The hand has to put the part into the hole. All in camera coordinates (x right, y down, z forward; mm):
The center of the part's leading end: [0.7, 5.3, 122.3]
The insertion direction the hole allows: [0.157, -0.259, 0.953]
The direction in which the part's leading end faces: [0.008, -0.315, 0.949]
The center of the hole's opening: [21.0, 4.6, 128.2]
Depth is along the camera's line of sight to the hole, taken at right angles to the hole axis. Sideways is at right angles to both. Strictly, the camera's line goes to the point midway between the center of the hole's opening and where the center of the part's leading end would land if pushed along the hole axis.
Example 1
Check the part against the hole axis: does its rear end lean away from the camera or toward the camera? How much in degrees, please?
Away, 1 degree
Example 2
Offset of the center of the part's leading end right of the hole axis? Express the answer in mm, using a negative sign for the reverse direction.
-18.8
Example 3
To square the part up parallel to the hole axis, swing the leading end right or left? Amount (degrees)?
Right, 9 degrees
